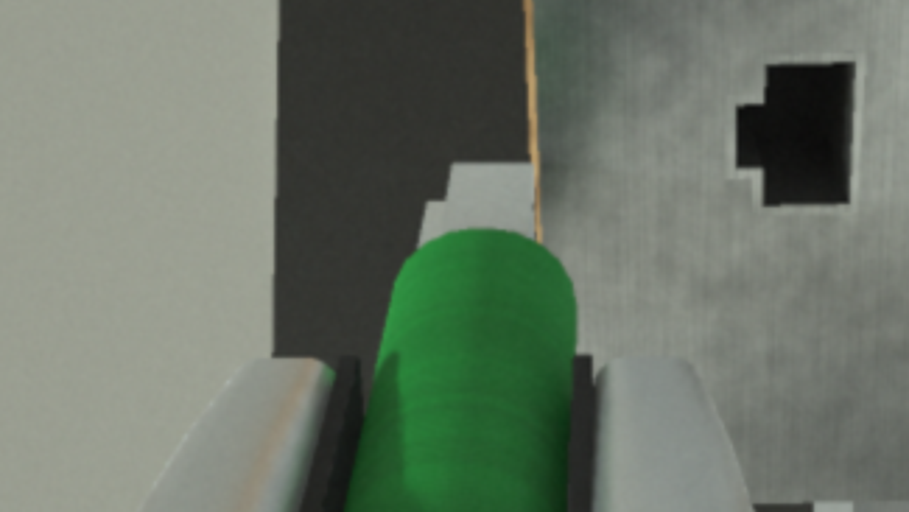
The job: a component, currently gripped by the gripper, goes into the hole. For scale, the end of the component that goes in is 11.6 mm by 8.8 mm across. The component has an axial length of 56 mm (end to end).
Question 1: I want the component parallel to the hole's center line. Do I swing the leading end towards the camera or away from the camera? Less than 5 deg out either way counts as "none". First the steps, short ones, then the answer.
If it were straight, the component would be seen about 23° from end-on
It's seen about 25° from end-on
Its tail end leans 25 - 23 = 2° away from the camera, so its leading end points towards the camera
So: none
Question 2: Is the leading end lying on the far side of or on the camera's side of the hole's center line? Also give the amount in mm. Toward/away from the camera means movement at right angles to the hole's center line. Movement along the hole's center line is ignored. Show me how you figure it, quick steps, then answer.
Leading end at (495, 227), hole at (807, 135)
Gap along the axis ≈ 0.4 mm
Pushed straight in, it lands at (496, 225)
Its miss has a component of 58.9 px away from the camera
Scale that way ≈ 11.42 px/mm
Offset = 58.9 / 11.42 = 5.2 mm
So: 5.2 mm to the far side
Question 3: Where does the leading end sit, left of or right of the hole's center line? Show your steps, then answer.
Leading end at (495, 227), hole at (807, 135)
Gap along the axis ≈ 0.4 mm
Pushed straight in, it lands at (496, 225)
Its miss has a component of 318.9 px left
Scale that way ≈ 12.29 px/mm
Offset = 318.9 / 12.29 = 25.9 mm
So: left
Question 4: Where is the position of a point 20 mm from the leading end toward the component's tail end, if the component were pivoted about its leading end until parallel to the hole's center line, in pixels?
(485, 335)
